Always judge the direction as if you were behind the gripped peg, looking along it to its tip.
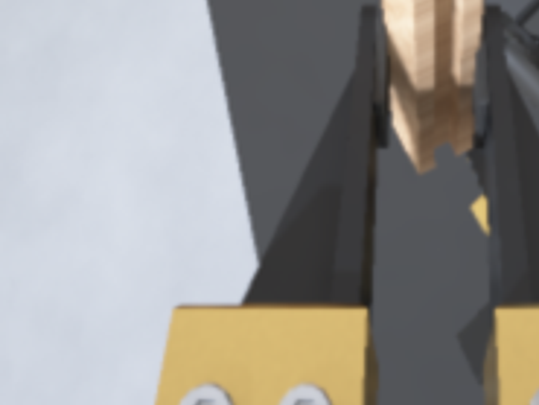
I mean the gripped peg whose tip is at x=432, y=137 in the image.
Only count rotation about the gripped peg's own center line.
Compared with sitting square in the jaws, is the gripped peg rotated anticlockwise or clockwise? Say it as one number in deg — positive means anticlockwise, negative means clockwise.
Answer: +27
